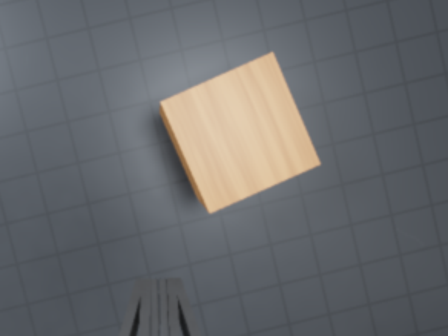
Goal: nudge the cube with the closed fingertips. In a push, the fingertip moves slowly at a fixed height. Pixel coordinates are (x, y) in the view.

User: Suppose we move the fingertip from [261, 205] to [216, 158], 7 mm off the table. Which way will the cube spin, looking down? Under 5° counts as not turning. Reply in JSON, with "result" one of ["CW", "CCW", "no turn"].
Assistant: {"result": "CW"}
